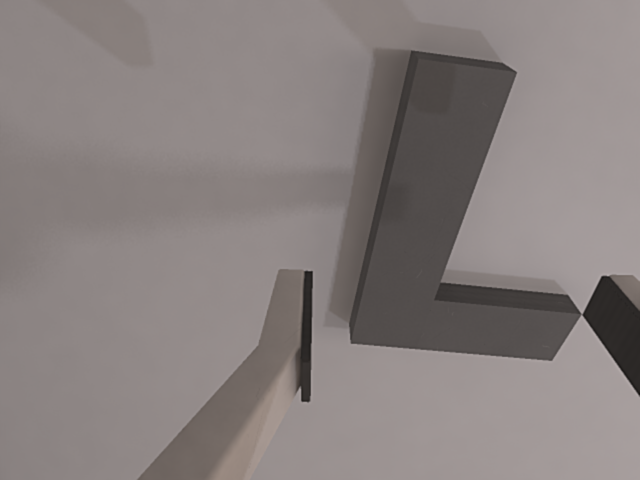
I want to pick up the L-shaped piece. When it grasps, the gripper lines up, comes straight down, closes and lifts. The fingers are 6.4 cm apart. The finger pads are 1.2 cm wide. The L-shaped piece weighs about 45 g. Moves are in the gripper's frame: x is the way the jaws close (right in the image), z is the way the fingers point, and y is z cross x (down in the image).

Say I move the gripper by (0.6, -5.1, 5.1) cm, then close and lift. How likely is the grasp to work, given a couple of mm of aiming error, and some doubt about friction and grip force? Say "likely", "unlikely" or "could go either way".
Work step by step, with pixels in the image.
Open fingertips: (340, 10) and (584, 16)
Their height above the table: 0.5 cm
Way in: clear.
Between the pads: nothing. They close 0.4 cm to the side of it.
Answer: unlikely

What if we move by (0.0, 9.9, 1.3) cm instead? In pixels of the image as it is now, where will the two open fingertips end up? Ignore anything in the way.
(309, 464) and (476, 466)

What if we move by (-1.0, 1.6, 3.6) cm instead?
(280, 253) and (481, 256)

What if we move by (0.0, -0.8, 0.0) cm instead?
(313, 262) and (603, 267)
